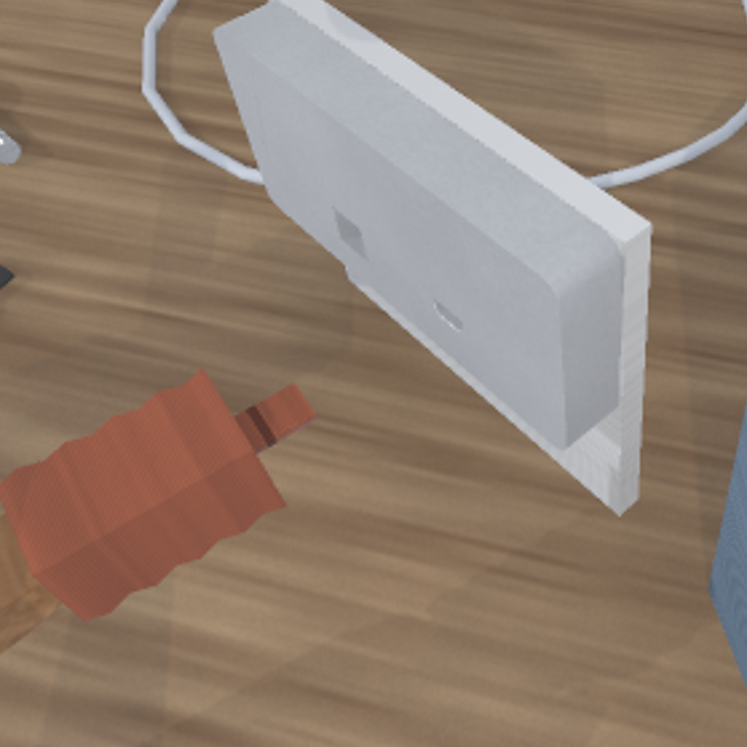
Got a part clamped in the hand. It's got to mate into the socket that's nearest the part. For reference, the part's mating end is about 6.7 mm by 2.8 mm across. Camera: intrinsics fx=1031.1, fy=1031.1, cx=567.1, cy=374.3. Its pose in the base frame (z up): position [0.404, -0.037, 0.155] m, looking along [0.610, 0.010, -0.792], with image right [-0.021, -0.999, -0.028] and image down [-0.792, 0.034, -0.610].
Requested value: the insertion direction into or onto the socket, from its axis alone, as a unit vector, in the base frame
[0.67, -0.74, 0.00]
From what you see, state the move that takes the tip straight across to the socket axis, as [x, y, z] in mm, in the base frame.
[-1.4, -1.3, 0.3]
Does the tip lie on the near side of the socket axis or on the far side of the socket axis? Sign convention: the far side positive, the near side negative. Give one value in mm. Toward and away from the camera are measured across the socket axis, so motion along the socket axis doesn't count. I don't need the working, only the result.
1
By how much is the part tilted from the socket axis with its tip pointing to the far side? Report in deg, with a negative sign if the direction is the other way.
-7
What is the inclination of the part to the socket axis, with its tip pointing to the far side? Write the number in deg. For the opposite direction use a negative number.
-7
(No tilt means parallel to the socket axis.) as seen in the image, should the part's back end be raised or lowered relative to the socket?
it should be lowered.
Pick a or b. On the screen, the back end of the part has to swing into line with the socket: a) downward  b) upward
a
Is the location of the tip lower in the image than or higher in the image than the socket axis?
Higher
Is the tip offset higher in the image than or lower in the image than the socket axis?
Higher
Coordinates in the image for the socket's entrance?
(448, 316)
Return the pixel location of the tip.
(307, 402)
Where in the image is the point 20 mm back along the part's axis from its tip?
(174, 478)
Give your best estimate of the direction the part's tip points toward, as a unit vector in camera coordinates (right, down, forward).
[0.81, -0.50, 0.29]
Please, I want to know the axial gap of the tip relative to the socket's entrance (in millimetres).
24
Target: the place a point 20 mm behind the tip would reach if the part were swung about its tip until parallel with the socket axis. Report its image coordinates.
(181, 489)
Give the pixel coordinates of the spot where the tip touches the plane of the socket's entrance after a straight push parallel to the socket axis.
(439, 311)
